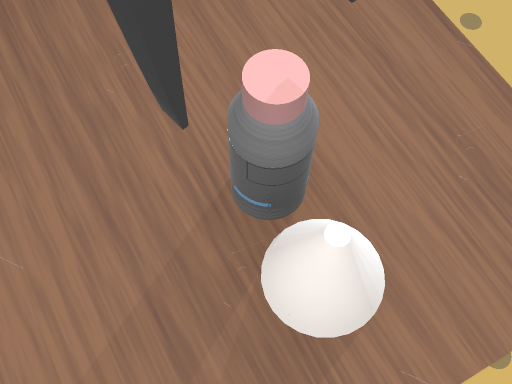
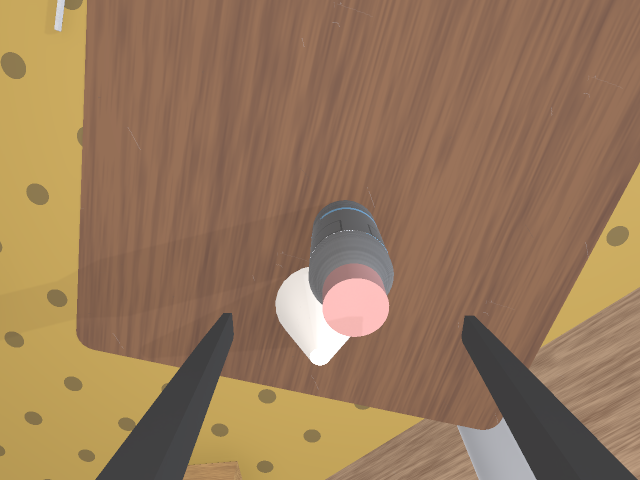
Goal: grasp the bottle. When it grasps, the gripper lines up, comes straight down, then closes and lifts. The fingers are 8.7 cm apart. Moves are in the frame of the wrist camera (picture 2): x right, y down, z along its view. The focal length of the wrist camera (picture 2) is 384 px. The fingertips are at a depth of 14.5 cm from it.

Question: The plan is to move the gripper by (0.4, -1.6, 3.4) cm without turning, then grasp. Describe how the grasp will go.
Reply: It's held firmly, and lifts cleanly.
